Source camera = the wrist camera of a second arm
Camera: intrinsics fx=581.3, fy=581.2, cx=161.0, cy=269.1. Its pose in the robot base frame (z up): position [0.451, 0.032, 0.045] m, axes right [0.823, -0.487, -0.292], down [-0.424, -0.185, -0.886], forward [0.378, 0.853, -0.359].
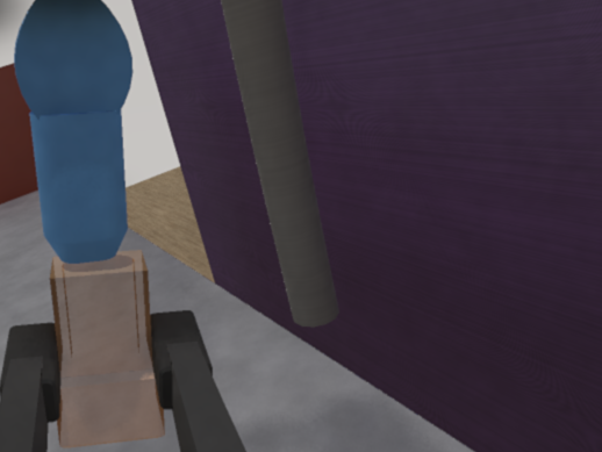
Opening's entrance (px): [98, 263]
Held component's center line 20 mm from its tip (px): [76, 120]
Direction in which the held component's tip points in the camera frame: [0.03, 0.92, 0.40]
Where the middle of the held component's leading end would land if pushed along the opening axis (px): [92, 299]
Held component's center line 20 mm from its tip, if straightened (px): [76, 119]
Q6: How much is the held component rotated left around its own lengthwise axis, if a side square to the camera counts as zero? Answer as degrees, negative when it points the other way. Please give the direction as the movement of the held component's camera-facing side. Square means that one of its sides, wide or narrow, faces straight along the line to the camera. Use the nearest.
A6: -6
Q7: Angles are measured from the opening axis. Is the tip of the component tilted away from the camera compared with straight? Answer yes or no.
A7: yes
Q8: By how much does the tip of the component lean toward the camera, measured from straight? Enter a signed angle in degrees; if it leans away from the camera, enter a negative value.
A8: -4°
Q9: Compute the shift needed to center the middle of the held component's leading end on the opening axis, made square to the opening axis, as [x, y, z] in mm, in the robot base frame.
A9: [7.9, 15.2, -0.4]
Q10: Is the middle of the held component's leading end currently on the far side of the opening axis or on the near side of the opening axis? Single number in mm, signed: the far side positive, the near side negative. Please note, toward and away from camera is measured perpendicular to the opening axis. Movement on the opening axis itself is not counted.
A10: -17.0
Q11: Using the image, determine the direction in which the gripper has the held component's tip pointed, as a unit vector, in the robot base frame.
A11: [-0.22, 0.15, -0.96]
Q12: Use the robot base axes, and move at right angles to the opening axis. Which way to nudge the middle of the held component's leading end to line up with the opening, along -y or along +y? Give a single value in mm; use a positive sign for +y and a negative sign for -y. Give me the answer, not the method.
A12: 15.2
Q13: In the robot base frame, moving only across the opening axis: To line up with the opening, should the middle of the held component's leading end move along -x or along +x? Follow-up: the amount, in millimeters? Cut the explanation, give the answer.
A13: 7.9 mm +x
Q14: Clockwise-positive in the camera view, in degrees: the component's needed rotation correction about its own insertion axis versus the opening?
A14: 7°
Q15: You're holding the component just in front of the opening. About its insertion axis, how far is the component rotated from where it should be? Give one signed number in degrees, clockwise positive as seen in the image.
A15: -7°
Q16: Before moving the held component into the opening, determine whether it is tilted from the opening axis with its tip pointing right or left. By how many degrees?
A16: 0 degrees
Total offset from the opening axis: 17.1 mm
